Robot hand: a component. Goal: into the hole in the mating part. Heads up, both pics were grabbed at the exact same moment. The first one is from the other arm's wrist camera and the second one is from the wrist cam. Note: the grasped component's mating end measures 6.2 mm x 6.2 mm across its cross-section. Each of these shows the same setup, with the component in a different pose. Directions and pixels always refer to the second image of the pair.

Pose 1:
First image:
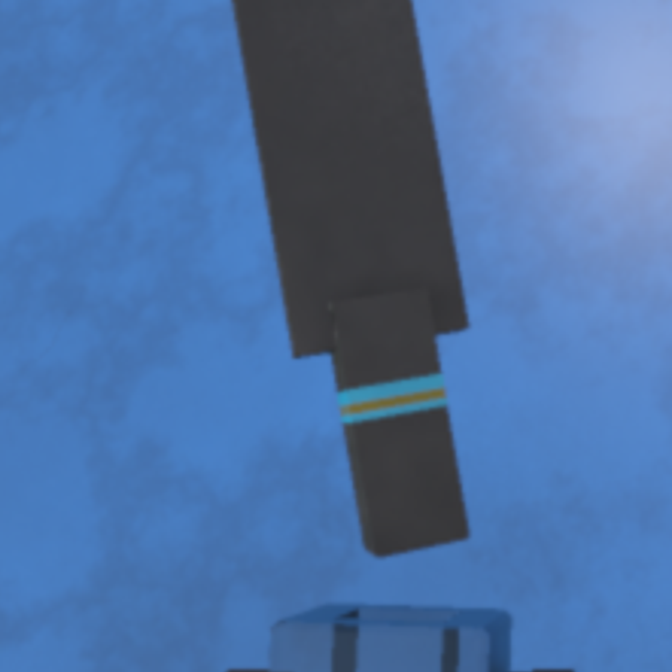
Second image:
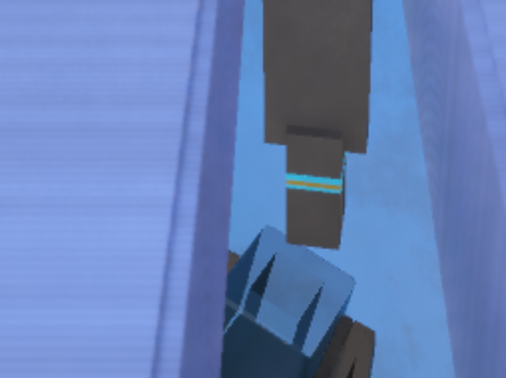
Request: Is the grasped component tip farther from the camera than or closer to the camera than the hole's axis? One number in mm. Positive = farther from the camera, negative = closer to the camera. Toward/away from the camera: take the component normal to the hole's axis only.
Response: 6
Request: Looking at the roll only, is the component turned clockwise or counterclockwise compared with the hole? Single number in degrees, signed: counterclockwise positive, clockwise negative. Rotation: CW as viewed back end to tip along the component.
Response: 20
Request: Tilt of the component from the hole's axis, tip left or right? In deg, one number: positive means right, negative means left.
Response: 13
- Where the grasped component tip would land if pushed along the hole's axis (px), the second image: (308, 250)

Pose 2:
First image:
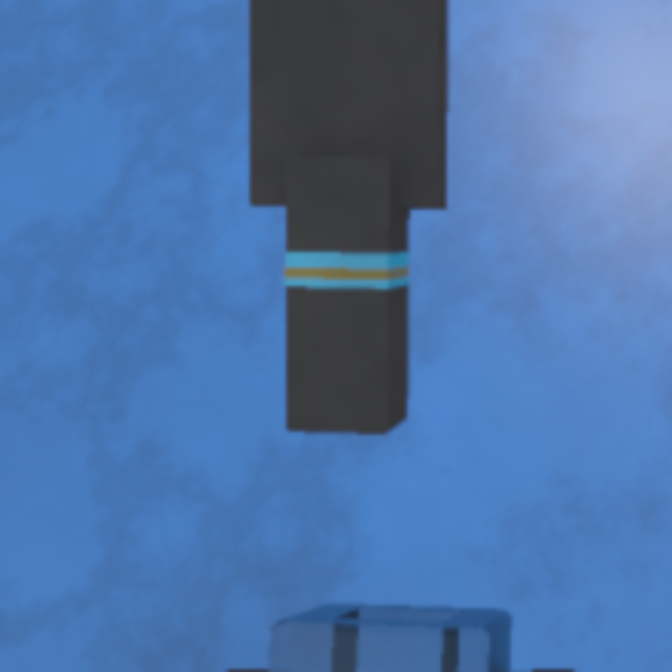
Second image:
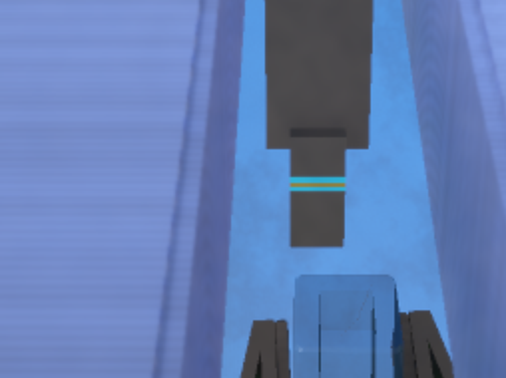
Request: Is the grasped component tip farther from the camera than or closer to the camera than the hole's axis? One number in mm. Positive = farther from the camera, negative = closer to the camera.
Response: 0
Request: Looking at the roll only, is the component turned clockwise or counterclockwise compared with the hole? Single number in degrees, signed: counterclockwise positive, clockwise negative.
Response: 0
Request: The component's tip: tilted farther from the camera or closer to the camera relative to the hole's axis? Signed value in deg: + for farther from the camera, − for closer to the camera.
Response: 11
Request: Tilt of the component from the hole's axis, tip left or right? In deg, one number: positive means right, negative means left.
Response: 0
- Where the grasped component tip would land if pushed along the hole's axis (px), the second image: (316, 311)

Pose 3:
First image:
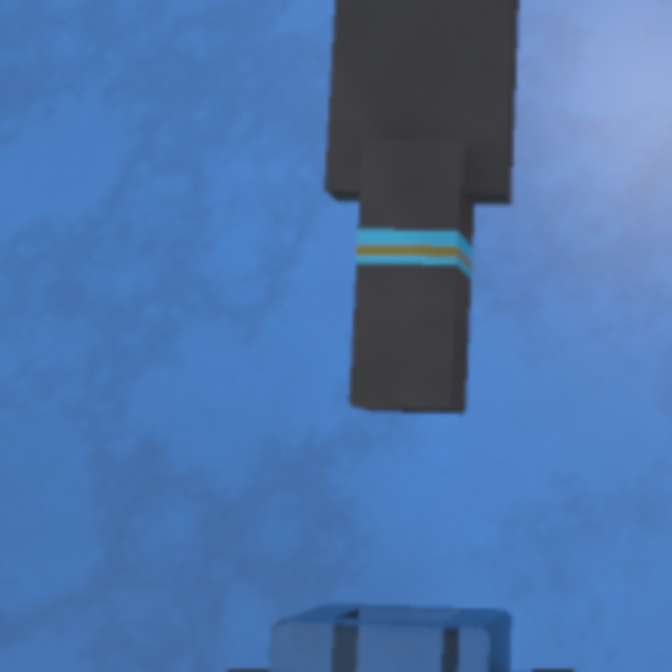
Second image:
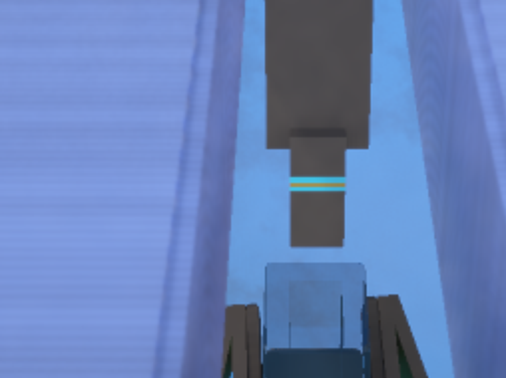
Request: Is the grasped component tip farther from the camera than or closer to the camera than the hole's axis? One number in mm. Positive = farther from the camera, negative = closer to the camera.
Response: 0
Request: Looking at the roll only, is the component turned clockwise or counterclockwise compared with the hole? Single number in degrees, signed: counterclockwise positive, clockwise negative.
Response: 0
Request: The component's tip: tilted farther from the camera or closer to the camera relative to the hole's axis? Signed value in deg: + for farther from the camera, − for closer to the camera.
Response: 0
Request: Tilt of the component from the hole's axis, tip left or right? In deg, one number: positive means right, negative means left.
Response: 0
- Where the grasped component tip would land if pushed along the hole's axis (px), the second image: (315, 303)

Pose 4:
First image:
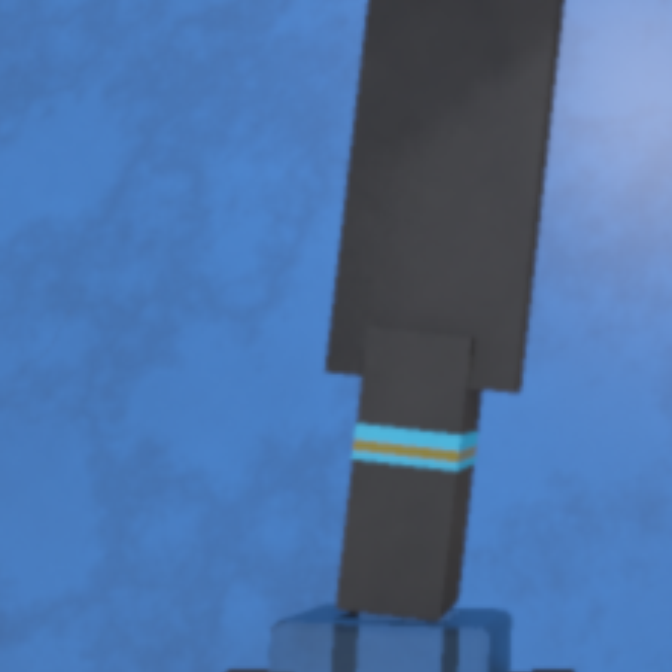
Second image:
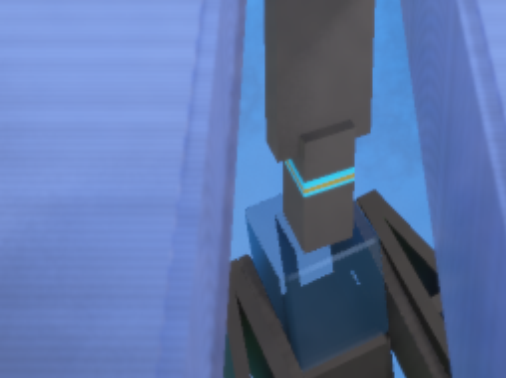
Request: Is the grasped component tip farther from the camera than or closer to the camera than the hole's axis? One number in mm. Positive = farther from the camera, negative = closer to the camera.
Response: -2
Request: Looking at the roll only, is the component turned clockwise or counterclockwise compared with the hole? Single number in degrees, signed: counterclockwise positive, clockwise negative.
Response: -1
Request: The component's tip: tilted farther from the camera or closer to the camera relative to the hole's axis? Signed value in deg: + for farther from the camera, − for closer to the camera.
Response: 3
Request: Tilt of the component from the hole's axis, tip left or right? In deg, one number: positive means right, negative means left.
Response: -6
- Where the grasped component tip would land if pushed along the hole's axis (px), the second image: (318, 230)

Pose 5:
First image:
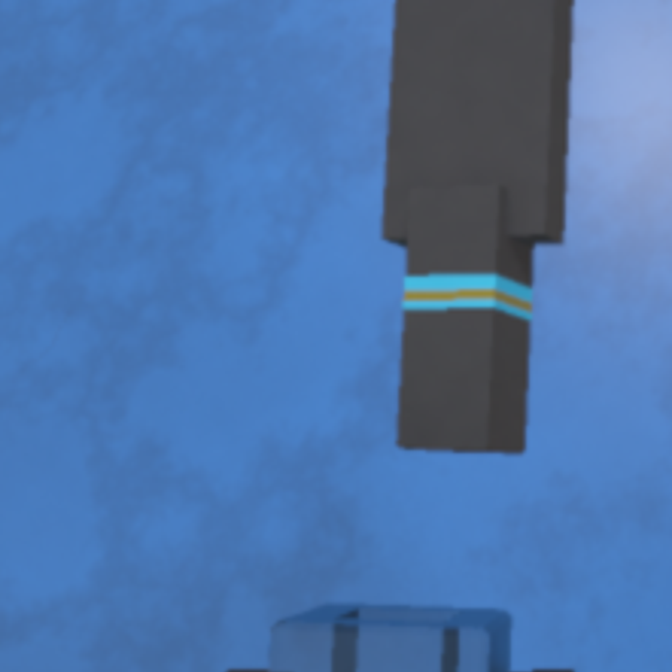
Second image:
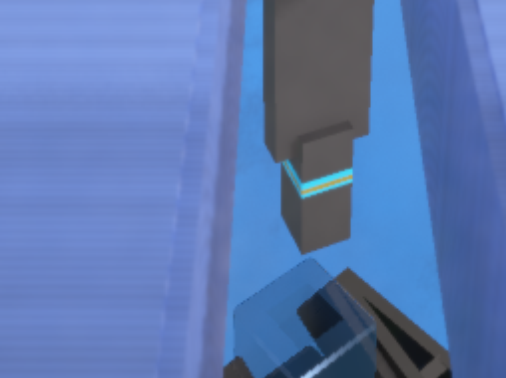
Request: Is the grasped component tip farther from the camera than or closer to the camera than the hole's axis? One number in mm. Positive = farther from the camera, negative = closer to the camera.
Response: 3
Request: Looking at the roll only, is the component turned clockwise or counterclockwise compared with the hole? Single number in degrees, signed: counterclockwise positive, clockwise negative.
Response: -16
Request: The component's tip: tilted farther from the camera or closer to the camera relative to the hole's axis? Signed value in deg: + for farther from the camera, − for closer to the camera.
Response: 0
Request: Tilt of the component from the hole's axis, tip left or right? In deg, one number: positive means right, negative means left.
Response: 0
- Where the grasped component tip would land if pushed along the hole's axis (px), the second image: (314, 290)
